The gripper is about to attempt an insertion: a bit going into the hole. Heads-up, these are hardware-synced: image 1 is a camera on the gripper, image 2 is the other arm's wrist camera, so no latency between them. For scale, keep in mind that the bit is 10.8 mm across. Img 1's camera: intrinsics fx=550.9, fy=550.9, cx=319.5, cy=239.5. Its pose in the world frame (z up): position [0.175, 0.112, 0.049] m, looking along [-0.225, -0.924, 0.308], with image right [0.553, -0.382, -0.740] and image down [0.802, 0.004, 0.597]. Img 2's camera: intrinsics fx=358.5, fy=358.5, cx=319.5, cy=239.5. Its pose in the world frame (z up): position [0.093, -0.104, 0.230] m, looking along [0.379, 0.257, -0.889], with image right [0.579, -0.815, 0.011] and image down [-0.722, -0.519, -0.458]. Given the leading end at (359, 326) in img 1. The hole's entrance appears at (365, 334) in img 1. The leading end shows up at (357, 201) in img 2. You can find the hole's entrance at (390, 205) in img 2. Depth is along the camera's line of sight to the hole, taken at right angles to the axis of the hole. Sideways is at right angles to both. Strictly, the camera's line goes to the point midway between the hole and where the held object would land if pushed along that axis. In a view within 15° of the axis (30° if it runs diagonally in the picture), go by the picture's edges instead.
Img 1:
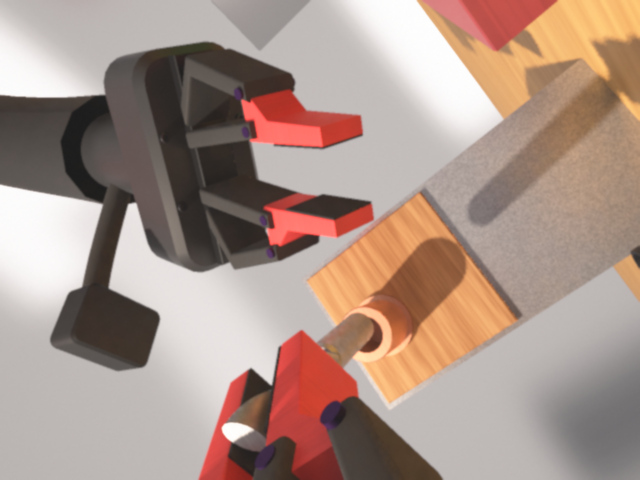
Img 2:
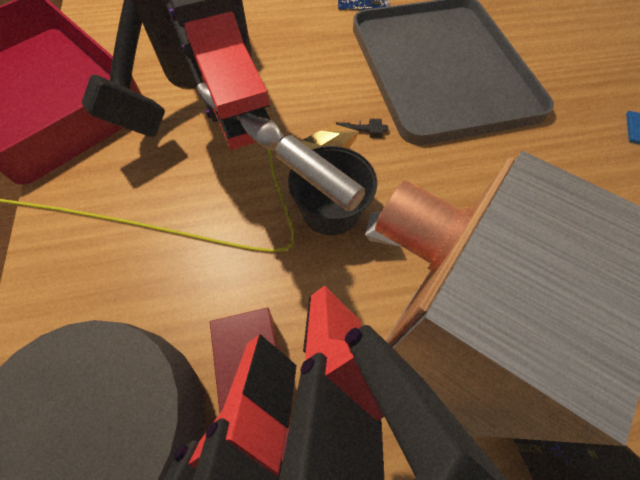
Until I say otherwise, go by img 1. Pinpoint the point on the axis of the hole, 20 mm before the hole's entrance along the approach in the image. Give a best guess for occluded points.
(347, 344)
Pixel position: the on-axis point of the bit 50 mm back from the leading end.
(309, 375)
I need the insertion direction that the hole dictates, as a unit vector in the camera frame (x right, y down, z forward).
[0.38, 0.00, 0.92]
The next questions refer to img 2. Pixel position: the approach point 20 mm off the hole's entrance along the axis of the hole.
(344, 179)
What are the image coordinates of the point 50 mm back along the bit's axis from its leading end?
(264, 131)
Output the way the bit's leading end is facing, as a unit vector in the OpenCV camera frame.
[0.74, 0.61, -0.28]
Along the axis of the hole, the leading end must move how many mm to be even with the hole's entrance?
11.7 mm
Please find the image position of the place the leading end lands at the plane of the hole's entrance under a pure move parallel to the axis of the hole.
(384, 216)
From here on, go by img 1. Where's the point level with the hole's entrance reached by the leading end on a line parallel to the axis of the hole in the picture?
(369, 322)
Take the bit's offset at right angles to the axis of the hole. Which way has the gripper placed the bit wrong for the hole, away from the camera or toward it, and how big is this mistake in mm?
Toward the camera, 3.7 mm.
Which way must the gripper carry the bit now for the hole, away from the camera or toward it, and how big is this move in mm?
Away from the camera, 3.7 mm.
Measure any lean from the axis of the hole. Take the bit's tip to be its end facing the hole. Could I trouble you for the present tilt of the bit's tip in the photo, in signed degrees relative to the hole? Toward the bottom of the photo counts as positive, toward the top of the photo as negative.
-7°
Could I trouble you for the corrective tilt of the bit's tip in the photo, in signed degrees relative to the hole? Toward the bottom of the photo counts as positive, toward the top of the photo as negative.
+7°
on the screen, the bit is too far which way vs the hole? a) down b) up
b
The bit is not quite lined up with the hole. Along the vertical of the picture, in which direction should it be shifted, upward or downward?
Downward
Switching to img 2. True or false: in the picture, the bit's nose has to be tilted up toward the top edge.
True
